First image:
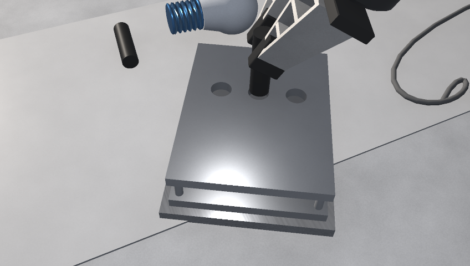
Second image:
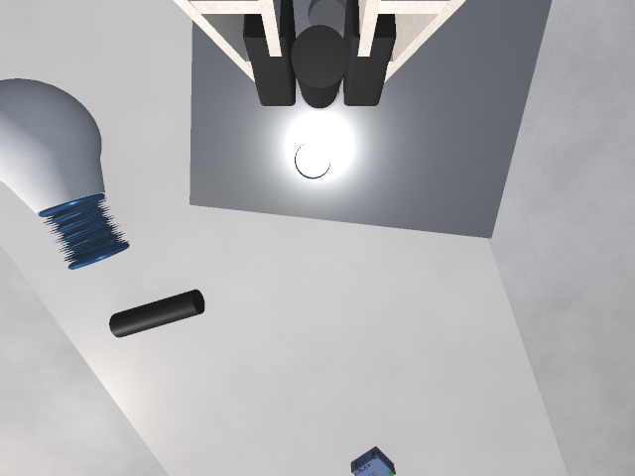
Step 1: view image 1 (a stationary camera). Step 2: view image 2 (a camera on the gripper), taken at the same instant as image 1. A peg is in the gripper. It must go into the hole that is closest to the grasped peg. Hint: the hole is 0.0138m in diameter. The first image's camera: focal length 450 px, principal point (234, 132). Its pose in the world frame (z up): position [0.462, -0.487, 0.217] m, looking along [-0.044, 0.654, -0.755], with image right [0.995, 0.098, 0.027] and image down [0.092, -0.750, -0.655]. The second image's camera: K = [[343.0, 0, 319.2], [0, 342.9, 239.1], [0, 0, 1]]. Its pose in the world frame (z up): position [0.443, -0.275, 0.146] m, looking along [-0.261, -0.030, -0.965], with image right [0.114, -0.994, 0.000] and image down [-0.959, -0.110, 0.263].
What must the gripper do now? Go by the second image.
It's lined up and straight, so push it straight in.
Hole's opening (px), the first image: (258, 92)
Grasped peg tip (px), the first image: (259, 89)
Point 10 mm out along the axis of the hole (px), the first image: (259, 81)
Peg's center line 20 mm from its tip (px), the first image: (261, 66)
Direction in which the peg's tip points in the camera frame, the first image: [-0.03, 0.65, 0.76]
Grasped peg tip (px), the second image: (319, 89)
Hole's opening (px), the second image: (320, 90)
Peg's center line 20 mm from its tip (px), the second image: (319, 78)
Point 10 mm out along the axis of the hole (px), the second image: (320, 86)
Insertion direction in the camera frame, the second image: [0.00, -0.26, 0.96]
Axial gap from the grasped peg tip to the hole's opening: 2.2 mm
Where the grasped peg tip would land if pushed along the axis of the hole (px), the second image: (319, 90)
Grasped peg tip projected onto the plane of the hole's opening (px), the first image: (258, 92)
